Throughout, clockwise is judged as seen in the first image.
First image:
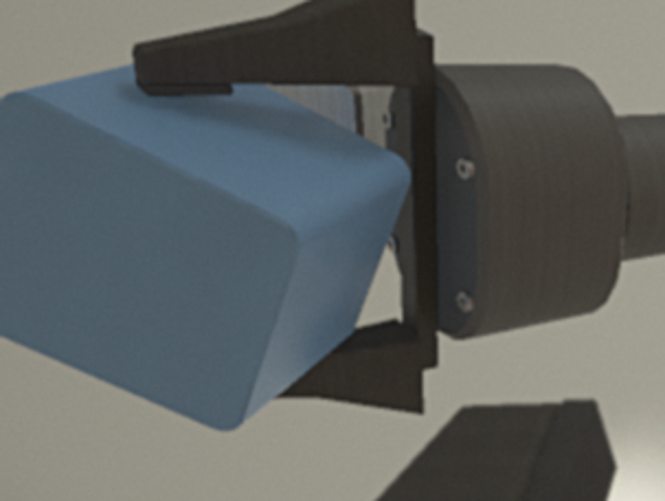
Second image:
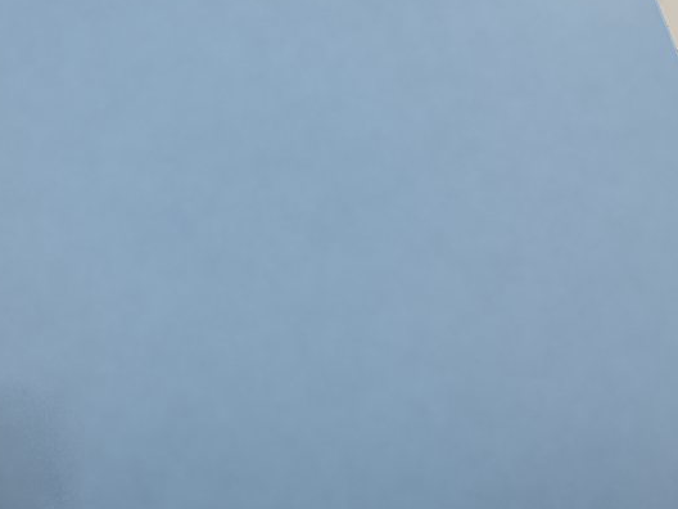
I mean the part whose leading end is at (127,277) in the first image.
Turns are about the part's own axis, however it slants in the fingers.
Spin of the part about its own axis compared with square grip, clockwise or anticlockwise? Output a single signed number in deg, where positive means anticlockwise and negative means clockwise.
-19.5

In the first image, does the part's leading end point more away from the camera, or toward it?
Toward
